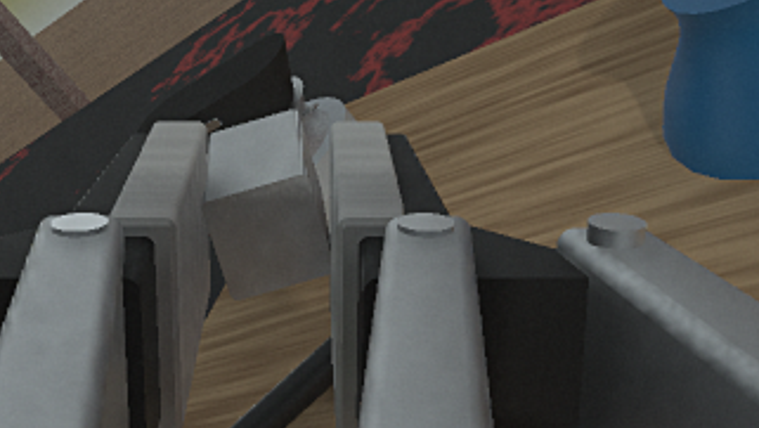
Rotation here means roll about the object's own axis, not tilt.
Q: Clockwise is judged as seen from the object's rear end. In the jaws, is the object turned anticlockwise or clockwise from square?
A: Anticlockwise
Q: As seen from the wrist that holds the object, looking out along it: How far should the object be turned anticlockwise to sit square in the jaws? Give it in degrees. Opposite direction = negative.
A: -16
